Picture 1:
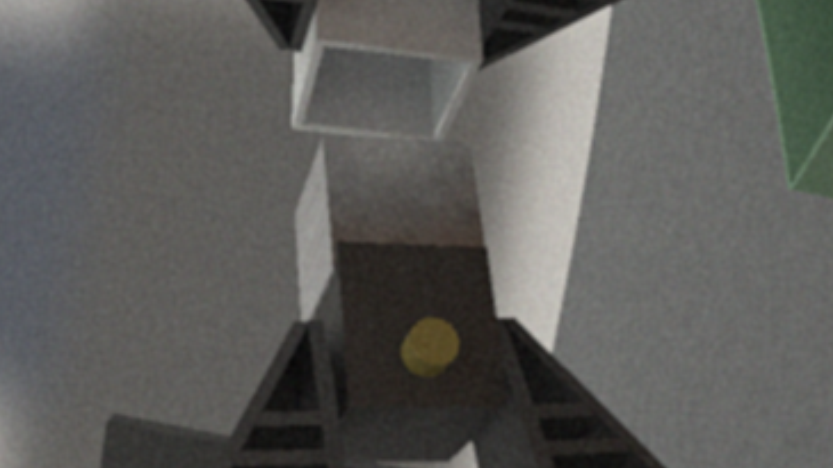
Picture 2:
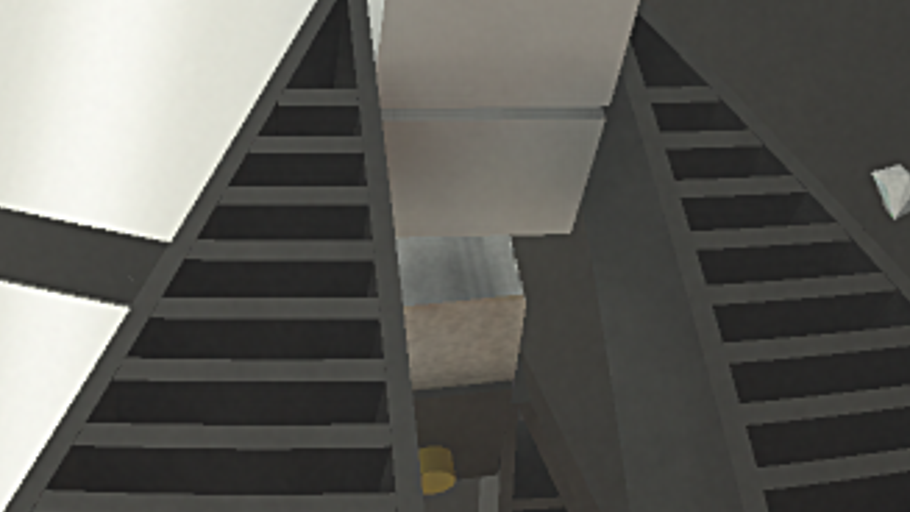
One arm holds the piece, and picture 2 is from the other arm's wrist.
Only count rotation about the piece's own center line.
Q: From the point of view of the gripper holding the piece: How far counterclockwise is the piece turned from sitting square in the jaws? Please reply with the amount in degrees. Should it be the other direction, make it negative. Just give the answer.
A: -5
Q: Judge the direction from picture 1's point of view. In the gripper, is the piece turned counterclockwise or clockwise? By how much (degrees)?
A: clockwise, 5°
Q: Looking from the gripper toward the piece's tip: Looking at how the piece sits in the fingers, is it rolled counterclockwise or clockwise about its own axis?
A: clockwise
